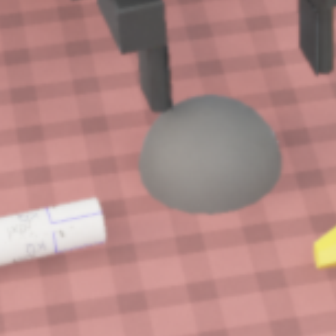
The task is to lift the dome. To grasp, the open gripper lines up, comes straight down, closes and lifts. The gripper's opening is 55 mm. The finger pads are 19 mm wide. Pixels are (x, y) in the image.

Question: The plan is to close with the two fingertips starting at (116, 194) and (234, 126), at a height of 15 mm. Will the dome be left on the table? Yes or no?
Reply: Yes
